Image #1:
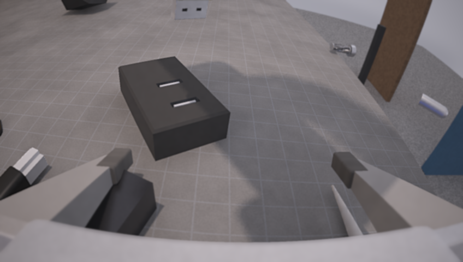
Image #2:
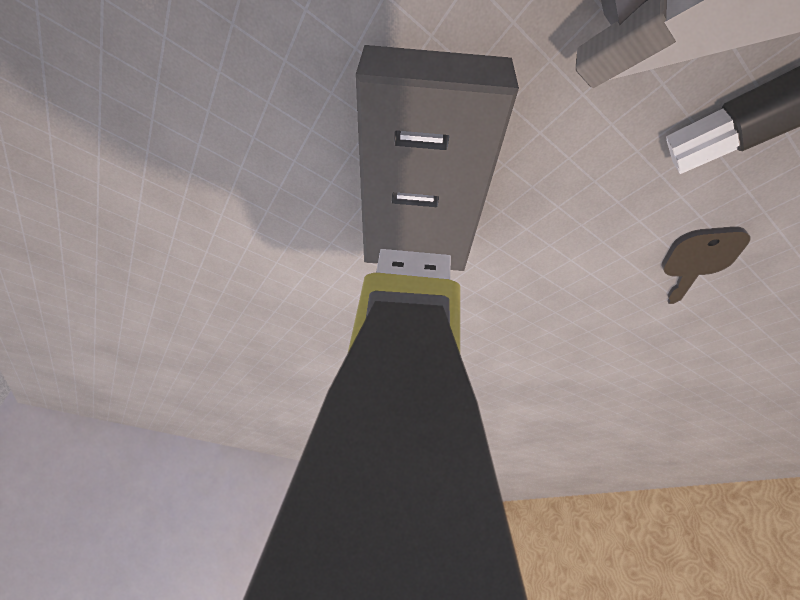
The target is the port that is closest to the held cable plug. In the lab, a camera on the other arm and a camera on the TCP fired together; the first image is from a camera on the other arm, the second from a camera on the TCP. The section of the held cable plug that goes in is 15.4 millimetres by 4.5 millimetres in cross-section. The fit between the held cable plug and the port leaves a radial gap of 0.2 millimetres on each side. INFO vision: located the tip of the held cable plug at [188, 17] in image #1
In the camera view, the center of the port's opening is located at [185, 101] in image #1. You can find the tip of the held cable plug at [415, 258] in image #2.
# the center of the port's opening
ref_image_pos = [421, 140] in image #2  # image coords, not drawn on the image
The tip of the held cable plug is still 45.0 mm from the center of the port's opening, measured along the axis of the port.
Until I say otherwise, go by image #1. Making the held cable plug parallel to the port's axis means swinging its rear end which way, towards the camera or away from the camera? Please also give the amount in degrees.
away, 2°
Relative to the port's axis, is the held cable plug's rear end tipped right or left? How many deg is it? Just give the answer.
right, 3°
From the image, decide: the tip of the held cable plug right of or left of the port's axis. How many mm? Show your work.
Tip at [188, 17], port at [185, 101]
Gap along the axis ≈ 45.0 mm
Pushed straight in, it lands at [183, 101]
Its miss has a component of 1.2 px left
Scale that way ≈ 1.9 px/mm
Offset = 1.2 / 1.9 = 0.6 mm
Answer: left, 0.6 mm
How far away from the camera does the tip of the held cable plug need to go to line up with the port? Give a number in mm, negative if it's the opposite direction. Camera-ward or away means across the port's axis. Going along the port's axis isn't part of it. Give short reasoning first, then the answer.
Image #1: tip at [188, 17], port at [185, 101]
Image #2: tip at [415, 258], port at [421, 140]
Let g be the gap along the axis, d the offset away from image #1's camera, and s the offset to the right in image #1
s ≈ -0.6 mm
In image #1 it looks 37.6 mm out along the axis: 0.83 g + 0.56 d = 37.6
In image #2 it looks 0.4 mm across the axis (right is positive): -0.46 d - 0.89 s = 0.4
Solving: g = 45.1 mm, d = 0.3 mm
Answer: -0.3
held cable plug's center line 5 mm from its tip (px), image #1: [189, 6]
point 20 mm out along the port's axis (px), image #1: [186, 67]
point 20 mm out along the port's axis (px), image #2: [418, 184]
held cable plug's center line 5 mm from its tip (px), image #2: [413, 275]
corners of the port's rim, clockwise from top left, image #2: [394, 130], [449, 135], [447, 150], [393, 145]
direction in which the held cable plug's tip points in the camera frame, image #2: [0.10, -0.78, 0.62]
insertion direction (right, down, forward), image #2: [0.07, -0.81, 0.58]
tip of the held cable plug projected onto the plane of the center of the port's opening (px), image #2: [422, 142]
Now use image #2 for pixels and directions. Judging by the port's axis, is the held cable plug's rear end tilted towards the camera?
yes
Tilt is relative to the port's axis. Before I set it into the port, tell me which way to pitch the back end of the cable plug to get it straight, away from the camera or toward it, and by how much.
Away from the camera by 3°
